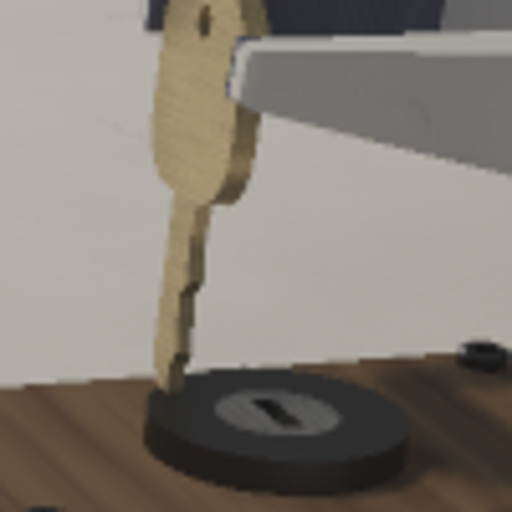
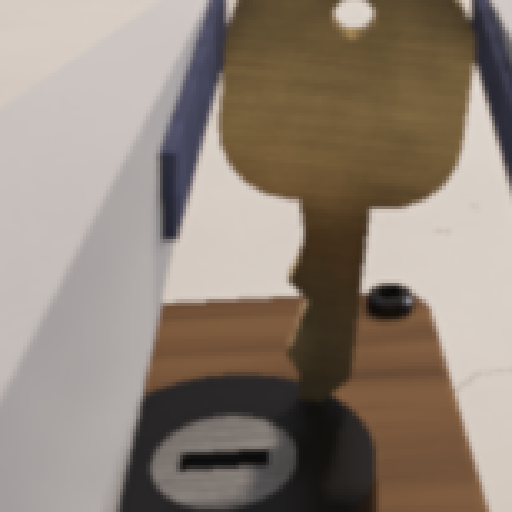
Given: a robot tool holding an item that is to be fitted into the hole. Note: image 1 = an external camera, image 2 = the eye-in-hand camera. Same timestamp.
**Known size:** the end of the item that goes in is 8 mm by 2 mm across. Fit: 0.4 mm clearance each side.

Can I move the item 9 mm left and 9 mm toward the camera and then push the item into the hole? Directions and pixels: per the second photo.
No. Tilt the item's rear end 7 degrees left and 6 degrees away from the camera, pivoting on its lower end. Twist it 4 degrees counterclockwise, as seen from its rear end. Then make that move, and guide it straight in.
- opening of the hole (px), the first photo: (277,413)
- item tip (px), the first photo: (169,389)
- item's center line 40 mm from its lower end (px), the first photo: (214,43)
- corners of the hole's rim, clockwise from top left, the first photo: (249,400), (272,398), (305,426), (283,428)
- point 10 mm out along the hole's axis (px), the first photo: (285,330)
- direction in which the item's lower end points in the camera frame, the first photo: [-0.09, 0.97, 0.23]
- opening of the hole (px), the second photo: (224,460)
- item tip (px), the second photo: (310,394)
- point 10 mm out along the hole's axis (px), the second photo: (221,360)
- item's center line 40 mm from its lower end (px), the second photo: (351,35)
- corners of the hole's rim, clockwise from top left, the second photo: (179,453), (269,448), (269,466), (177,472)
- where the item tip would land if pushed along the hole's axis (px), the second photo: (310,398)
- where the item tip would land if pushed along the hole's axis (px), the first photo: (169,392)
